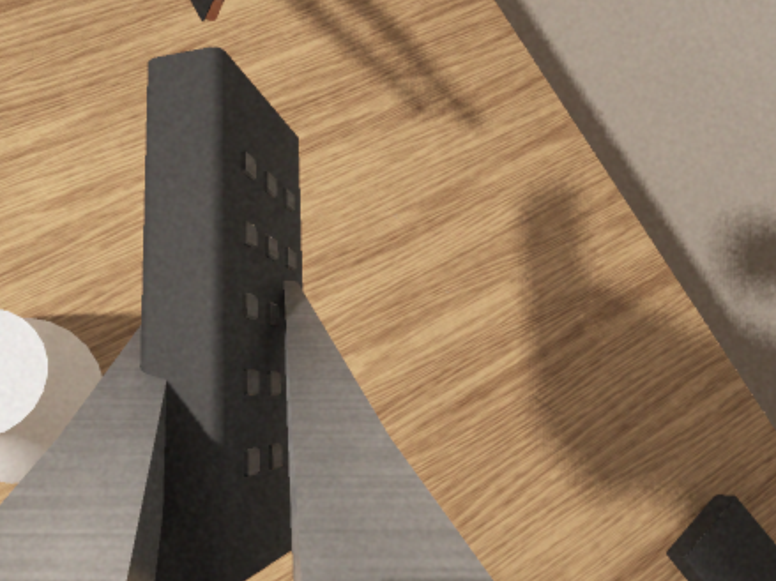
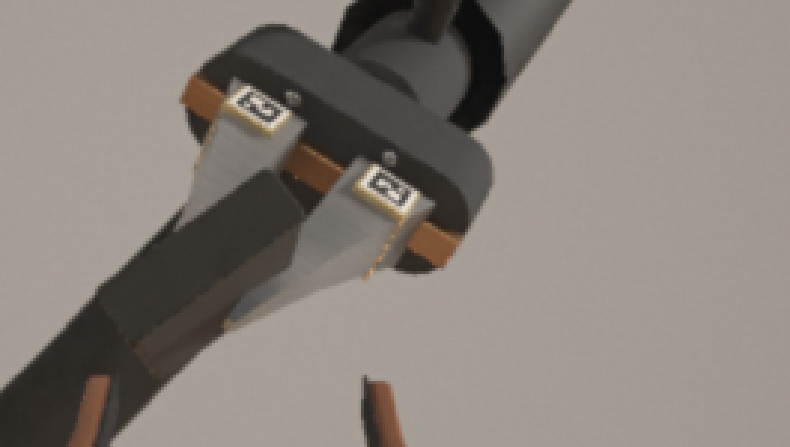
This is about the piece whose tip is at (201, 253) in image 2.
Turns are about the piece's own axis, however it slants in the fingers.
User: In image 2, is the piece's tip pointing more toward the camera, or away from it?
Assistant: Toward

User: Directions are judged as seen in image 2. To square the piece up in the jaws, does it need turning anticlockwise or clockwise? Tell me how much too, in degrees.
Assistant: Anticlockwise, 20°

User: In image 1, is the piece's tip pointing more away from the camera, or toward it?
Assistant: Away
